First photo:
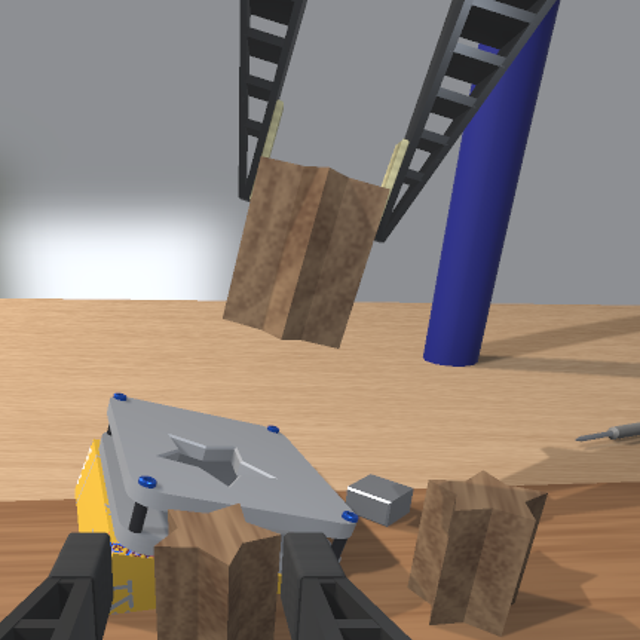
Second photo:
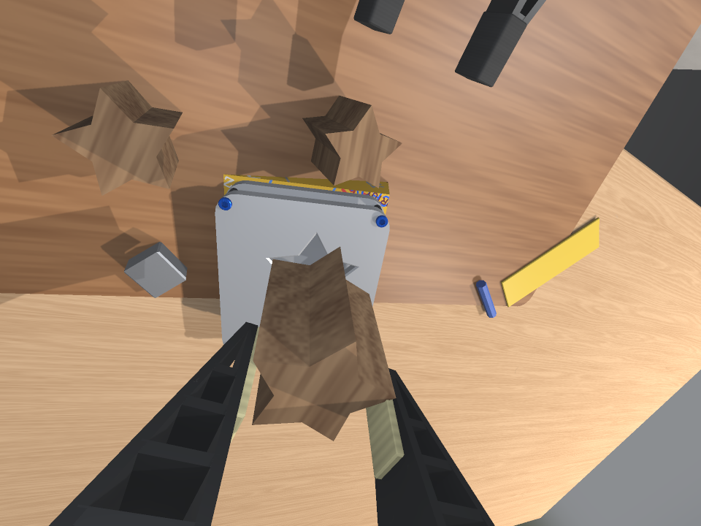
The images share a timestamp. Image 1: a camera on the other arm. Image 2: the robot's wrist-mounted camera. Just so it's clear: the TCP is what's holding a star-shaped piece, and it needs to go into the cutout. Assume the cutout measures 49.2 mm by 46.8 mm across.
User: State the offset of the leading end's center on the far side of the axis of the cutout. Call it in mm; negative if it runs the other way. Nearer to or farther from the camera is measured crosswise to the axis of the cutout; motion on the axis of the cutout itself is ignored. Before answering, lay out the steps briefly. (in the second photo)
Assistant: The second photo: leading end at (316, 290), cutout at (312, 275)
The first photo: leading end at (280, 331), cutout at (213, 459)
Let g be the gap along the axis, d the offset away from the second photo's camera, and s the offset to the right in the second photo
s ≈ 2.4 mm
In the second photo it looks 5.6 mm out along the axis: 0.53 g + 0.85 d - 0.01 s = 5.6
In the first photo it looks 47.1 mm out along the axis: 0.95 g + 0.3 d - 0.12 s = 47.1
Solving: g = 59.5 mm, d = -30.5 mm
=> -30.5

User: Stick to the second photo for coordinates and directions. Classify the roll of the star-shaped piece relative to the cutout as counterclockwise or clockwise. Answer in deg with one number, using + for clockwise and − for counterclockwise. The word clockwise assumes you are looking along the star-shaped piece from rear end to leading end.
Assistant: +19

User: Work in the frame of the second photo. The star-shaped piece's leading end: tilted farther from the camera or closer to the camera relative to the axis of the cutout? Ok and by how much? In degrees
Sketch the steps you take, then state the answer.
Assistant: If it were straight, the star-shaped piece would be seen about 34° from end-on
It's seen about 36° from end-on
Its rear end leans 36 - 34 = 2° farther from the camera, so its leading end points closer to the camera
=> 2° closer
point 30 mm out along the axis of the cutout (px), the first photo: (234, 390)
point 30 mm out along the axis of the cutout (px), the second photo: (309, 306)
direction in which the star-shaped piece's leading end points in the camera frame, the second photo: [-0.09, -0.51, 0.85]
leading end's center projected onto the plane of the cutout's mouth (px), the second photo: (318, 227)
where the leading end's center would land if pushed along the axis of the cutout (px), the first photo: (229, 490)
